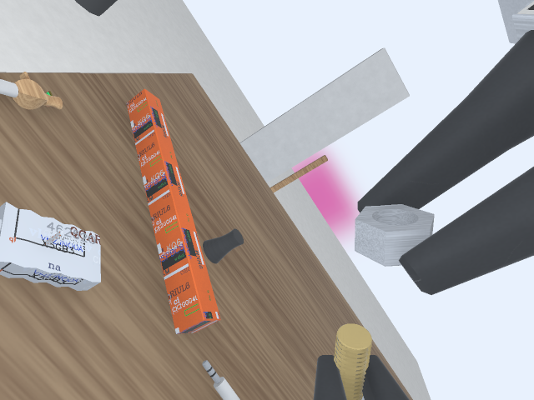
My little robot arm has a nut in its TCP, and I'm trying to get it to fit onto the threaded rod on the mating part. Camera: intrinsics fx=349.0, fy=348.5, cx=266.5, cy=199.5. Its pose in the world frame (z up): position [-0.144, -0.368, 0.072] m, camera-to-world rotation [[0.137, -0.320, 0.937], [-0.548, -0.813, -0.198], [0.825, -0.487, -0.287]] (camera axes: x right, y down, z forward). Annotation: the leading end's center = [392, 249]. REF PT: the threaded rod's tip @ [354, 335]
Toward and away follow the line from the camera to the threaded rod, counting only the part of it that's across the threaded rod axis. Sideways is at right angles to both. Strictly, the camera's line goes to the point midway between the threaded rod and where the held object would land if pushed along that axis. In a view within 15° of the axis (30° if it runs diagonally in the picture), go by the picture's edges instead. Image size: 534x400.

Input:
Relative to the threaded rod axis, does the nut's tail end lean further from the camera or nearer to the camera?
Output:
further

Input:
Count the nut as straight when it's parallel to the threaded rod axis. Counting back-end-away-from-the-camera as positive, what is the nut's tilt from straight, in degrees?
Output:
4 degrees

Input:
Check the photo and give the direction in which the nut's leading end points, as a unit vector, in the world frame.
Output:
[0.01, -0.87, -0.50]

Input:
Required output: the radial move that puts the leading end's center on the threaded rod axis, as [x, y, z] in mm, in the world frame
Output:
[1.0, 3.4, -4.8]

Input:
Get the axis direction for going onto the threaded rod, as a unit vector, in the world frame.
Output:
[0.10, -0.82, -0.56]

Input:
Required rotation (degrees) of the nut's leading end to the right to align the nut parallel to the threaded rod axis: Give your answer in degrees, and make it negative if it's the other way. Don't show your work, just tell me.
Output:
-6

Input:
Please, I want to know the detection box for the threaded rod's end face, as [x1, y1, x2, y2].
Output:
[337, 323, 371, 348]

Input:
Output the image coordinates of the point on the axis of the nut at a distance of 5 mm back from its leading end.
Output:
[393, 230]

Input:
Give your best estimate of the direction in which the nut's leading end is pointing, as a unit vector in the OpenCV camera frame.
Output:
[0.06, 0.95, 0.32]

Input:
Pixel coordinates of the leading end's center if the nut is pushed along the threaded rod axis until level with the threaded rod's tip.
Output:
[376, 340]

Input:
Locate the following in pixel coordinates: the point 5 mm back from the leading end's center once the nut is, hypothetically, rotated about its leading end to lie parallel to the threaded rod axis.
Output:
[396, 231]
